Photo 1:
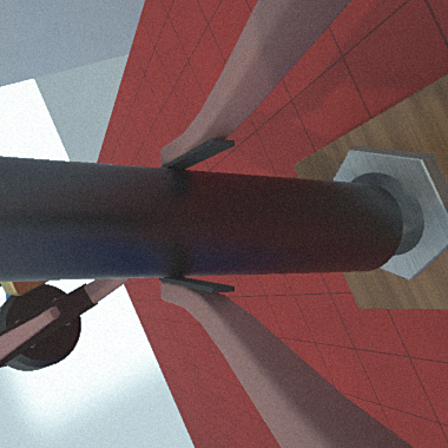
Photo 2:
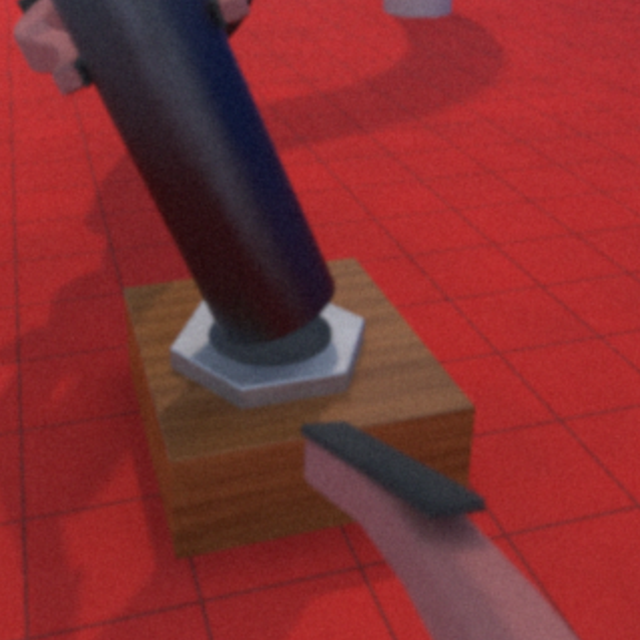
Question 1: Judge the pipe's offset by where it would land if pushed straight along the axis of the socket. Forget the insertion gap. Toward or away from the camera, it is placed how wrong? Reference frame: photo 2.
Too much toward the camera

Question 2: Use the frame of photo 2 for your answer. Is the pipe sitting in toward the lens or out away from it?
in

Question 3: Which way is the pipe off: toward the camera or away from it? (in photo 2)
Toward the camera, 1.0 mm.

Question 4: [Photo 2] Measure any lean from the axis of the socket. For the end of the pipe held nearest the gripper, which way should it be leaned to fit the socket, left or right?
right

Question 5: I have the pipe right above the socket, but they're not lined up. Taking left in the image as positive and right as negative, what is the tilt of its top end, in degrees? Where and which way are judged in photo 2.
22°

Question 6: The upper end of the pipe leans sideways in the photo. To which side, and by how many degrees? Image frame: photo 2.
Left, 22°

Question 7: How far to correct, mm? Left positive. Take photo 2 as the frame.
1.9 mm

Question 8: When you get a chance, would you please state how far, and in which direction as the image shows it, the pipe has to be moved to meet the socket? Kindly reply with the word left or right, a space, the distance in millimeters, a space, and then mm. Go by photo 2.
left 1.9 mm

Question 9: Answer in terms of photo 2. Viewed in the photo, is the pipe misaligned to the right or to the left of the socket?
Right
